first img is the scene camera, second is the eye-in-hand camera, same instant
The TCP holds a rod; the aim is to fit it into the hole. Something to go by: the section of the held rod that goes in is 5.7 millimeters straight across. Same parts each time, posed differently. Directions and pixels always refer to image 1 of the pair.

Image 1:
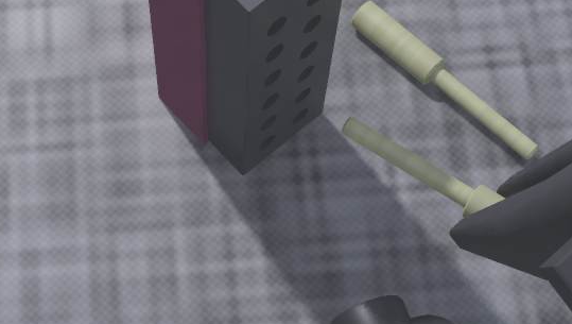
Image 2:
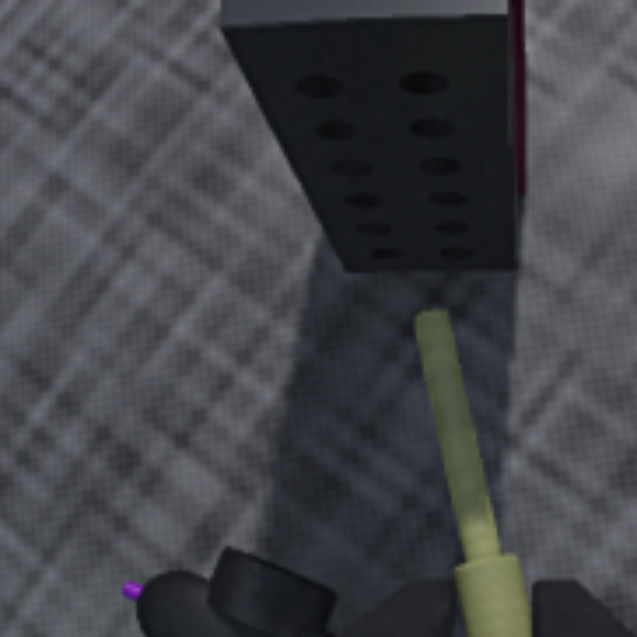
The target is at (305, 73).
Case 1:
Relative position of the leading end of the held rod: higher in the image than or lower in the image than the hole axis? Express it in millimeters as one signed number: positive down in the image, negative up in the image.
+2

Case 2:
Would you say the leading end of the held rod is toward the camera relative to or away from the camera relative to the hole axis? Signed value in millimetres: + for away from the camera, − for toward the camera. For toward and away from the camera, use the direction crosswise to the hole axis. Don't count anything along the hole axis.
-1
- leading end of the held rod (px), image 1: (346, 124)

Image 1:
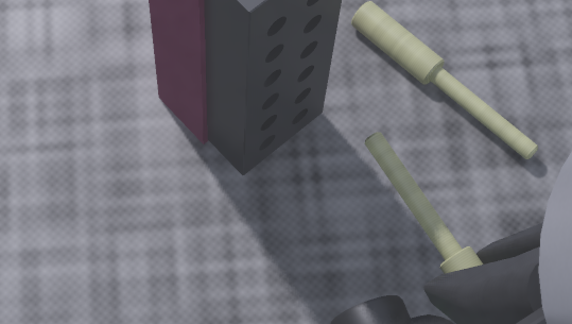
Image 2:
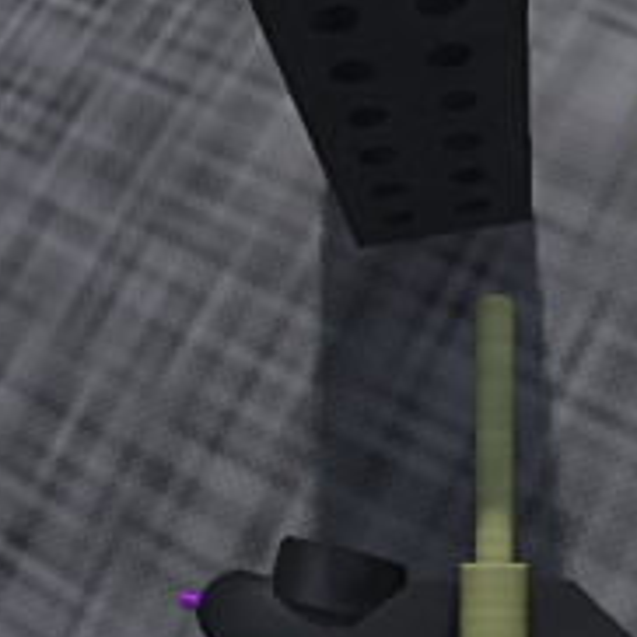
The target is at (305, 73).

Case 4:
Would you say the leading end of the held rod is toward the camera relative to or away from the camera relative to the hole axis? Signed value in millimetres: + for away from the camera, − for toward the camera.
+2
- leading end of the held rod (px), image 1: (371, 136)

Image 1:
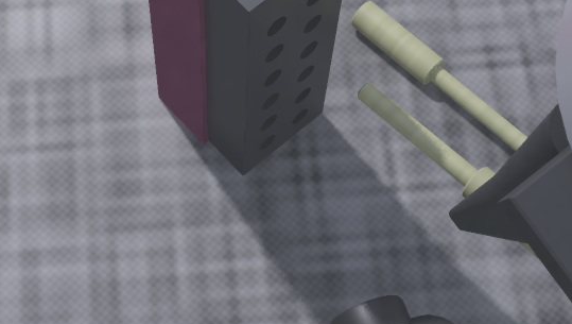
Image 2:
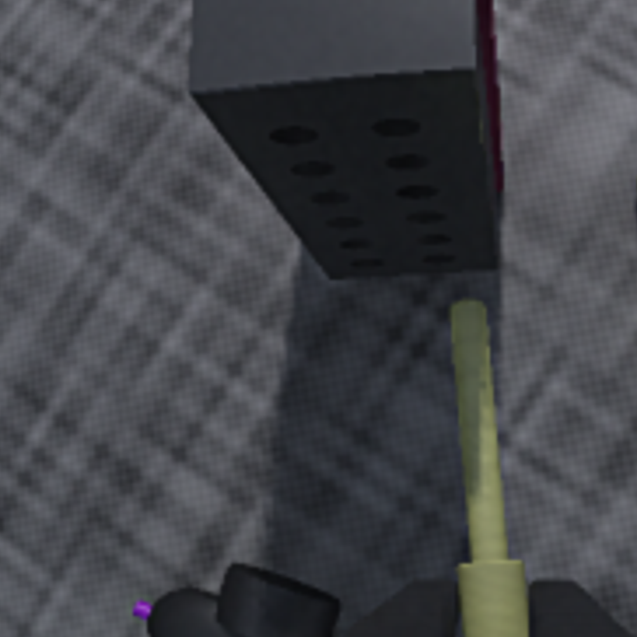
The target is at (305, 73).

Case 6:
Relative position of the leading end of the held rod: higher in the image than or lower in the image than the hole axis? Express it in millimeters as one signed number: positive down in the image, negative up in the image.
-8

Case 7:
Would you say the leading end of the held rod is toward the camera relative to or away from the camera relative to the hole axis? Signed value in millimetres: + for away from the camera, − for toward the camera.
-2
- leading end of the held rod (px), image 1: (362, 89)

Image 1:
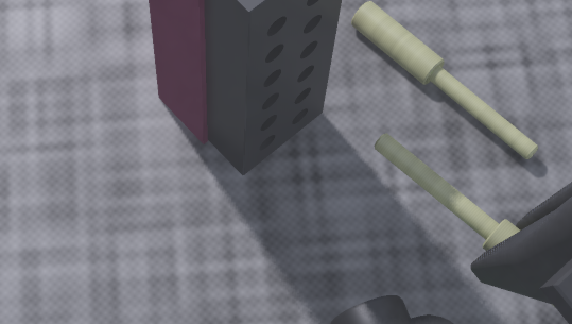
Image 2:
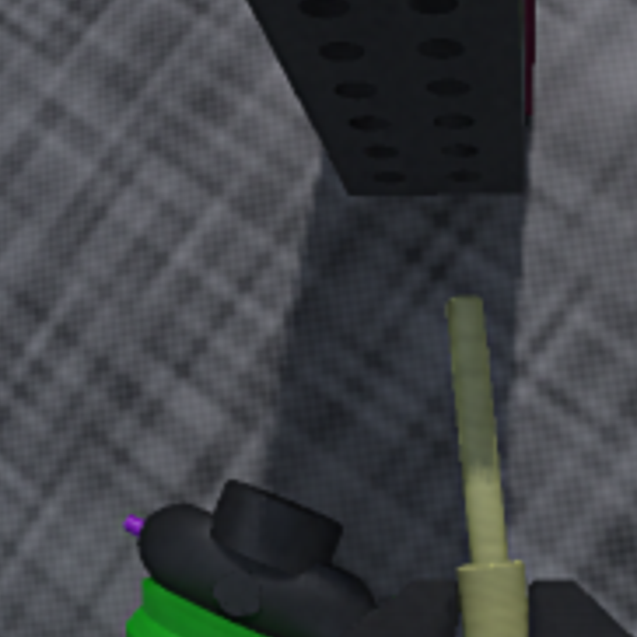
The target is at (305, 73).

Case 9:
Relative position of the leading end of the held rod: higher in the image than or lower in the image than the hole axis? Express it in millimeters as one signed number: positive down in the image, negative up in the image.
-1

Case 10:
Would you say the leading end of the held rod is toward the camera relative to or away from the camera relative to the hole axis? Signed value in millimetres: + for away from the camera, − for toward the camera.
+2
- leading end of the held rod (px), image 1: (379, 139)

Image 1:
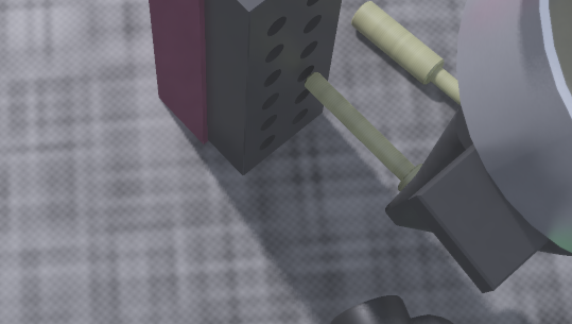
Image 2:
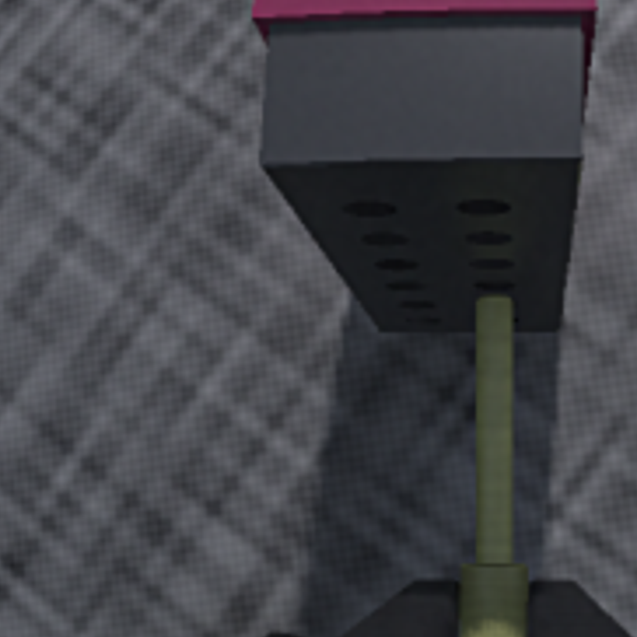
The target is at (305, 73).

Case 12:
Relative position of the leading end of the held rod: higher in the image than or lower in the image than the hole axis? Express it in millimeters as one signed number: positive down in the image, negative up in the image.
0

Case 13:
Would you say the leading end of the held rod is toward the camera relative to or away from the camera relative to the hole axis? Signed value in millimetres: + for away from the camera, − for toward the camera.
0
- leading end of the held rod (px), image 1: (310, 78)
